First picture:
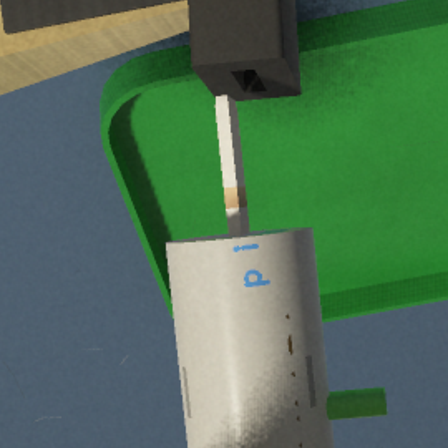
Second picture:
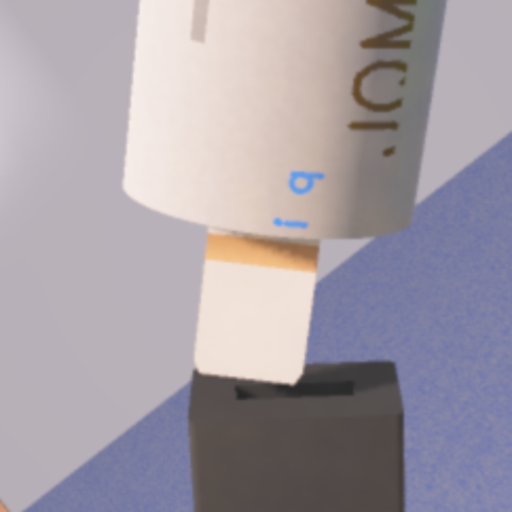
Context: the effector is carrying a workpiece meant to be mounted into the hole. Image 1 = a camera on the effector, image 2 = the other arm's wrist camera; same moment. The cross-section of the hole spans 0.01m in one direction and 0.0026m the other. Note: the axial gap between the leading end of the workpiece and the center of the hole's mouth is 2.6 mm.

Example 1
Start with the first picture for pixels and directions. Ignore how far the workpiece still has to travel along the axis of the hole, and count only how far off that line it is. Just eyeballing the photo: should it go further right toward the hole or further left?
It should go further right.
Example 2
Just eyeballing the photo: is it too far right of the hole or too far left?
It's too far left.
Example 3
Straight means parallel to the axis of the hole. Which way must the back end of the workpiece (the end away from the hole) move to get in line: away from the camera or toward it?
Toward it
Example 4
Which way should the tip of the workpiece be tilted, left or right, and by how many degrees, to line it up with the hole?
Right, 2 degrees
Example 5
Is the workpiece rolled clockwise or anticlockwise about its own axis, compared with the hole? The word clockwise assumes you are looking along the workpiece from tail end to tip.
Clockwise
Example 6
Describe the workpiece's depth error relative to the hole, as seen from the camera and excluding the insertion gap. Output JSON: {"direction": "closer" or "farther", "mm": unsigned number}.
{"direction": "closer", "mm": 3.4}
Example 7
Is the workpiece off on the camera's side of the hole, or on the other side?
the camera's side
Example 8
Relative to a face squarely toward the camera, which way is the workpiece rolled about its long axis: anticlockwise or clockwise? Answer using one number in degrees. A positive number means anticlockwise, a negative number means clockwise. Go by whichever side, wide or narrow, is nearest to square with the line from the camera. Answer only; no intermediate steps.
7
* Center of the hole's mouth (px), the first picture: (249, 81)
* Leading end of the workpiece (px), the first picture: (225, 98)
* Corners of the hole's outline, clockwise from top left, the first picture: (230, 71), (254, 69), (267, 90), (244, 93)
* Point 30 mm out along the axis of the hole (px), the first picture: (266, 347)
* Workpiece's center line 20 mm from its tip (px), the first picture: (244, 280)
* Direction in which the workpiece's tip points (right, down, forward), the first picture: [-0.10, -0.99, -0.08]
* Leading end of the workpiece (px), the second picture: (247, 375)
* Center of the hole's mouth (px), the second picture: (294, 390)
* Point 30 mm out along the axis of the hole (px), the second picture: (280, 35)
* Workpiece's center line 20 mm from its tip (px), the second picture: (276, 138)
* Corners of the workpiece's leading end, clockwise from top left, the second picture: (200, 366), (294, 377), (293, 383), (199, 372)
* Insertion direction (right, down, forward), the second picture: [0.04, 0.94, 0.34]
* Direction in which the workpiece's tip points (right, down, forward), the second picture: [-0.12, 0.94, 0.32]
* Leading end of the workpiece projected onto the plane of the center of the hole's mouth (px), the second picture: (248, 404)
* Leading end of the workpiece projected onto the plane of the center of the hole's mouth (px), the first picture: (224, 75)
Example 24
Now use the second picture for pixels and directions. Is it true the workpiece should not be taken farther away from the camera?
No
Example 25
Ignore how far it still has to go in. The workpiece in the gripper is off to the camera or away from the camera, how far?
To the camera, 2.1 mm.
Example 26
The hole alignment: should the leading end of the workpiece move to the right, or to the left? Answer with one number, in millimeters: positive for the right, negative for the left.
3.8
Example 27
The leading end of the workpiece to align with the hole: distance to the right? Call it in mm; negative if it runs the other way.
3.8
